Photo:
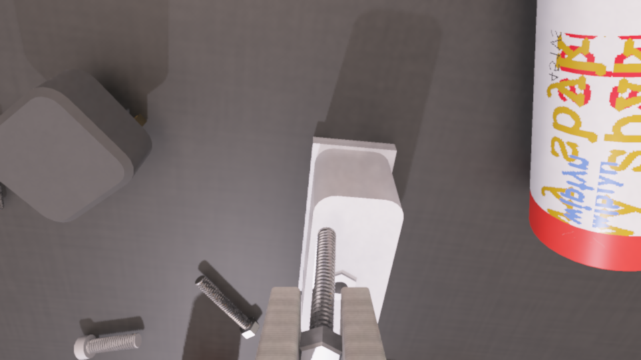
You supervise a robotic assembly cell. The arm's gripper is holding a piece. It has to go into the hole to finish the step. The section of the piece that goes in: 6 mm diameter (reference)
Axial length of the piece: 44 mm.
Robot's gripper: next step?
Swing the piece's back end 3 deg right, pivoting on its tip. Shift the piece 3.6 mm right and 39.1 mm away from the camera. Then guide it straight in.

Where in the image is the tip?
(326, 234)

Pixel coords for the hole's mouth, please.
(339, 287)

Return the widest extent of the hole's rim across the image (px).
17 px

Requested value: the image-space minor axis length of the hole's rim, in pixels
12 px

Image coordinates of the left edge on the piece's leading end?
(317, 234)

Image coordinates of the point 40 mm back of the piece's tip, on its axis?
(320, 343)

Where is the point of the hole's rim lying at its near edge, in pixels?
(339, 281)

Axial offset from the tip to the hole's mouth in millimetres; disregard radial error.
16.2 mm

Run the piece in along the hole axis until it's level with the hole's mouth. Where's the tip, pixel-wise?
(326, 204)
